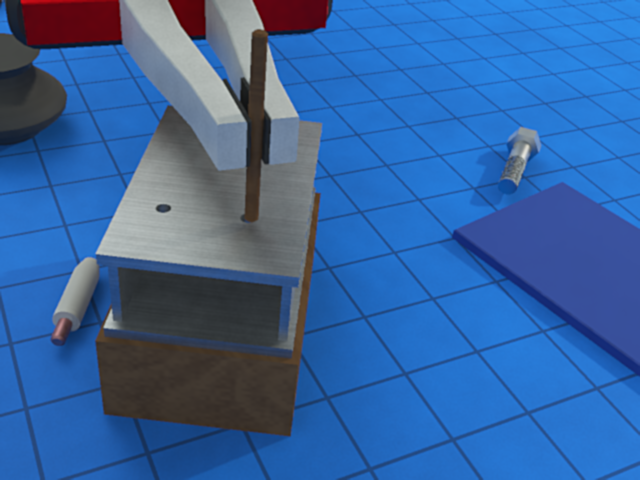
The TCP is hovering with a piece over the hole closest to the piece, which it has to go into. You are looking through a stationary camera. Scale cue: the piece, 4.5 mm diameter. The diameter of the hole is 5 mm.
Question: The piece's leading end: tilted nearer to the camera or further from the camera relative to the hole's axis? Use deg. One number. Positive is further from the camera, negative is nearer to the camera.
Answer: 0.0
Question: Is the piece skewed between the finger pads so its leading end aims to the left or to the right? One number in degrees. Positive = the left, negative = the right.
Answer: 0.0
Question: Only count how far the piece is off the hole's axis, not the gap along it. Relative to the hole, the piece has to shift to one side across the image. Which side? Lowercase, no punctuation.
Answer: left
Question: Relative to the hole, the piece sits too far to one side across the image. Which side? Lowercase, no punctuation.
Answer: right
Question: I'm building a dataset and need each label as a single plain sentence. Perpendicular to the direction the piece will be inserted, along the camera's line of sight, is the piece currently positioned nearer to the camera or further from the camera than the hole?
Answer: It is positioned nearer to the camera.
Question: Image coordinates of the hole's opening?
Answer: (247, 218)
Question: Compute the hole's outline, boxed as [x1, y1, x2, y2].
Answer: [239, 213, 255, 222]
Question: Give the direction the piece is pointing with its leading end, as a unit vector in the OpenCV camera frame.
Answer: [-0.09, 0.79, 0.61]
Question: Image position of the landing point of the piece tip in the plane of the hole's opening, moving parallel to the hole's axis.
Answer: (251, 223)
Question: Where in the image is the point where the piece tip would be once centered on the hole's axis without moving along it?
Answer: (248, 213)
